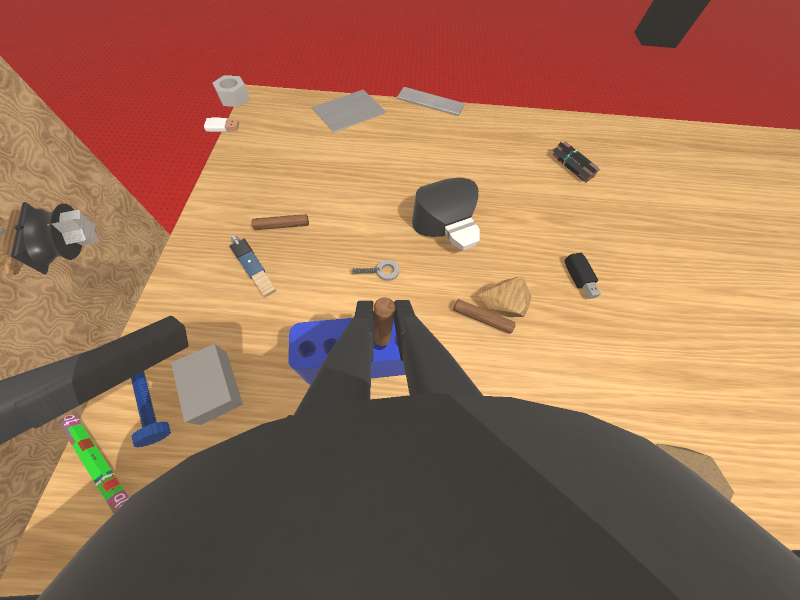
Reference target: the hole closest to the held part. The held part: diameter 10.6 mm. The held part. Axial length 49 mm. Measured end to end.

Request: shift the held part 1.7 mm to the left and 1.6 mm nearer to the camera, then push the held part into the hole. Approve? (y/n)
No. Tilt the held part's top 2° further from the camera, pivoting on its leading end. Then make that move, and push it straight in.
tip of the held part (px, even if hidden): (382,338)
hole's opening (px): (379,341)
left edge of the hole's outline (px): (370,341)
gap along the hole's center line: 2.4 mm
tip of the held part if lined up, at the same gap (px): (379,340)
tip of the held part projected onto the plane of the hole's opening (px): (381,339)
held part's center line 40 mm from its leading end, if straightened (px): (382,311)
